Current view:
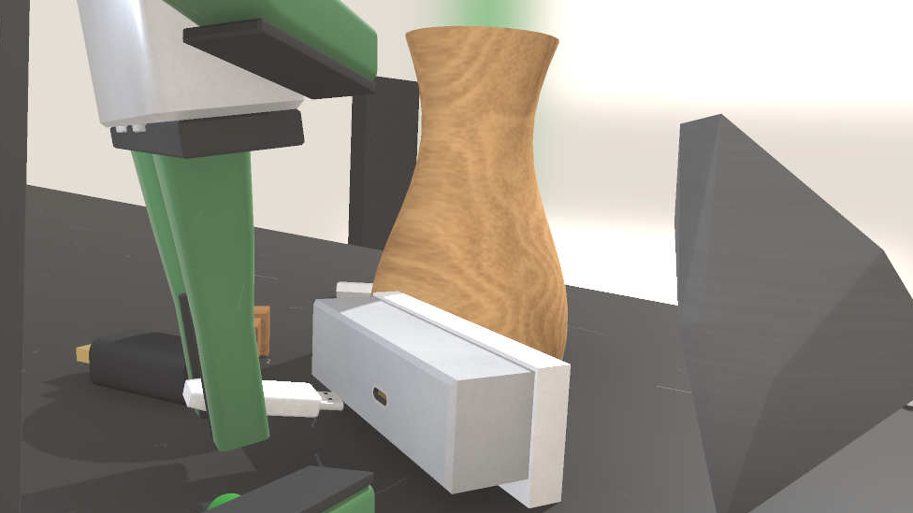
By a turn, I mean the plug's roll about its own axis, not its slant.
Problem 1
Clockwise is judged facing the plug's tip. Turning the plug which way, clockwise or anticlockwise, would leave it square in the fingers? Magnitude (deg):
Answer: Clockwise, 5°
